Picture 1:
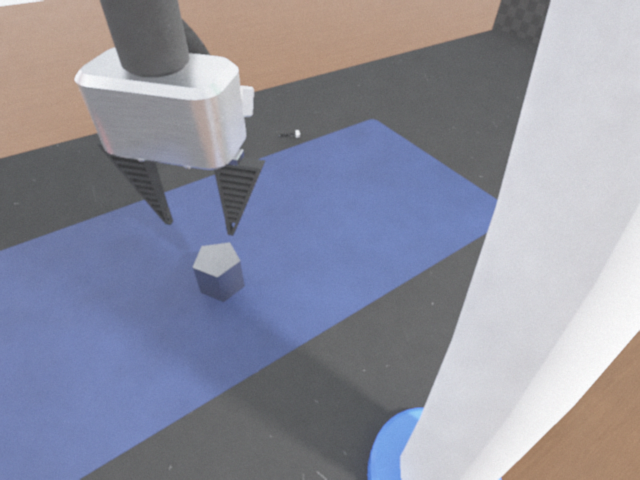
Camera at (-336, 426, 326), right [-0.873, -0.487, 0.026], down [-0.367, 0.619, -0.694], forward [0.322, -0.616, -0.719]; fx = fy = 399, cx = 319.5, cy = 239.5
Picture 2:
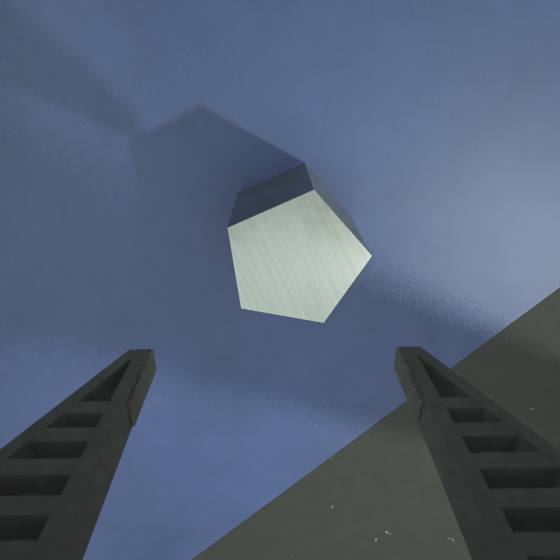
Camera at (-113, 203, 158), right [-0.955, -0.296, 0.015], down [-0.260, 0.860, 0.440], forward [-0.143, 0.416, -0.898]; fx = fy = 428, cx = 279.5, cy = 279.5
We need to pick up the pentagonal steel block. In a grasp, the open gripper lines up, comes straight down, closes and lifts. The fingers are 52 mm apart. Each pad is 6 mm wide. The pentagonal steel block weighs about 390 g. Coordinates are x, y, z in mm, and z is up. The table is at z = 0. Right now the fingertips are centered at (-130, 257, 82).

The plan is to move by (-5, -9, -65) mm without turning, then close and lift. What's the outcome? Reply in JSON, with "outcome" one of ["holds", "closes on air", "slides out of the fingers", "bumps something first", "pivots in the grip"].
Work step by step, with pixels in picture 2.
Open fingertips: (220, 226) and (370, 225)
Their height above the table: 17 mm
Way in: clear.
The fingers overlap it by 23 mm from their tips.
Width at the pads: 41 mm
Once gripped, the pads press on it head-on.
Weight: about 390 g
Center of mass: (292, 240), 4 mm horizontally from the middle of where it's gripped
The pads can hold that.
Answer: {"outcome": "holds"}
